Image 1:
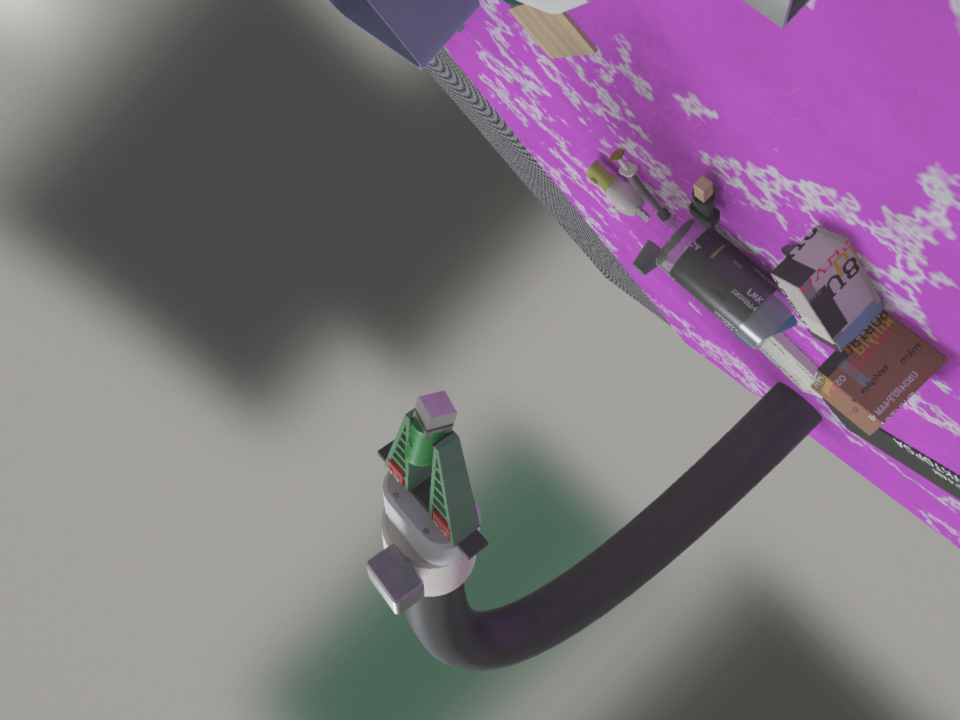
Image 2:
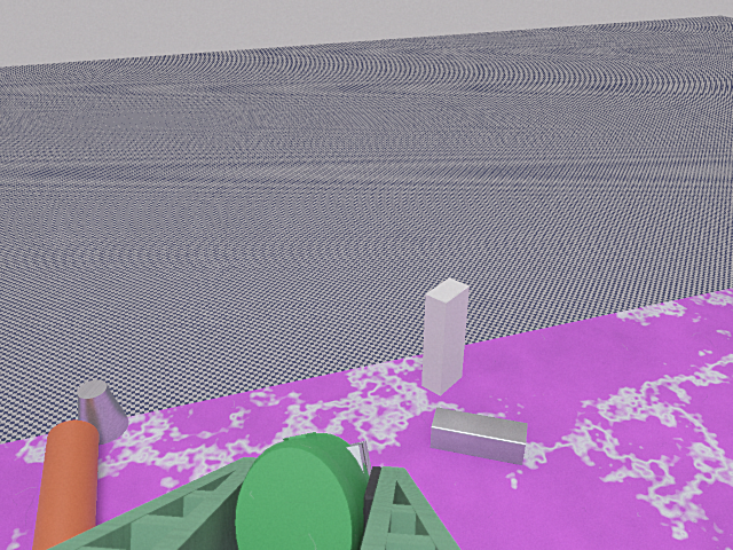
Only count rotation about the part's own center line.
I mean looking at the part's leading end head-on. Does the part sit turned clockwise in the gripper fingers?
yes

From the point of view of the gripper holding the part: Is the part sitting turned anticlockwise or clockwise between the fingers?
anticlockwise

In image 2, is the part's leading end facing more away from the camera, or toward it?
away

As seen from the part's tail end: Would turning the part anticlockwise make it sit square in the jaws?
no
